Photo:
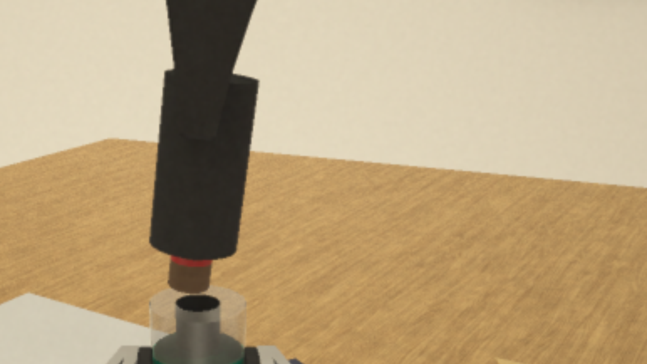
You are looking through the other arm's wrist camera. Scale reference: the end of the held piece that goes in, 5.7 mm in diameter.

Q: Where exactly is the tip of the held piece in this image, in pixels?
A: (188, 285)
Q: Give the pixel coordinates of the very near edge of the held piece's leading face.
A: (188, 293)
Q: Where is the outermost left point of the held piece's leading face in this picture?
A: (167, 283)
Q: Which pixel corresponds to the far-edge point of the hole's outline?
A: (197, 294)
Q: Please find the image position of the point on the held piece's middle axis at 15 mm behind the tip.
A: (200, 179)
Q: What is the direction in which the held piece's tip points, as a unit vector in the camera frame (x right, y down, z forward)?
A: [-0.09, 0.93, 0.36]
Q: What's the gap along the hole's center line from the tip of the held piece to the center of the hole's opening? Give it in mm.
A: 2.5 mm
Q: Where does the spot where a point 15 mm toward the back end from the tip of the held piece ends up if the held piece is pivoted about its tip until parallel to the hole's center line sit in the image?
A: (187, 178)
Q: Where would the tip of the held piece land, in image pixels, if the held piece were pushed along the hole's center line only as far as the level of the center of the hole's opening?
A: (188, 302)
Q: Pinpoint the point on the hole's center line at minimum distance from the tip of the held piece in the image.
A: (197, 286)
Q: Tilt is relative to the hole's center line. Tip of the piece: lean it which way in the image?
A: Right
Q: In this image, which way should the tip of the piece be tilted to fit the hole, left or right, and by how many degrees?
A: Right, 6 degrees
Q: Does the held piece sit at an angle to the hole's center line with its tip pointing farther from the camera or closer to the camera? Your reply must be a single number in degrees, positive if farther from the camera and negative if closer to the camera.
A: 0
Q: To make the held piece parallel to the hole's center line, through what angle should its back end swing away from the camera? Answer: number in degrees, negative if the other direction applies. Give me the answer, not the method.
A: 0
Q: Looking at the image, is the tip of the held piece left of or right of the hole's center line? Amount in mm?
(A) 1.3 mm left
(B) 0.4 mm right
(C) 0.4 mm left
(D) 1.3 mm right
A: A
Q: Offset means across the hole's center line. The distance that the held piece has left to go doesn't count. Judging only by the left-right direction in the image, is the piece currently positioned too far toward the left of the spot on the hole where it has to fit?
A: Yes
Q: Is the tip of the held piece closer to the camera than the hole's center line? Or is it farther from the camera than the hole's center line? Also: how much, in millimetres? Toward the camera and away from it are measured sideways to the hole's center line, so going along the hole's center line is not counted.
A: Farther, 0.1 mm
